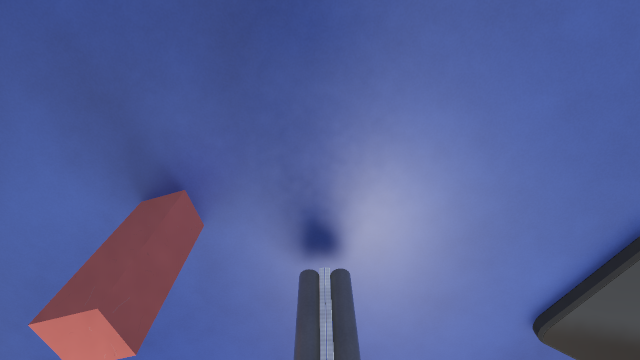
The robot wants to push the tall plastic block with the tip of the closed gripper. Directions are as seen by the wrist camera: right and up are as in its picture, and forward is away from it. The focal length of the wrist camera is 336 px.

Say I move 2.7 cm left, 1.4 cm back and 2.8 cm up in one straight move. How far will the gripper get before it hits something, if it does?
All the way

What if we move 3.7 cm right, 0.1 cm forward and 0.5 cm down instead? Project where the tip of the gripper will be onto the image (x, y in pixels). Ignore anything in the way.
(406, 292)
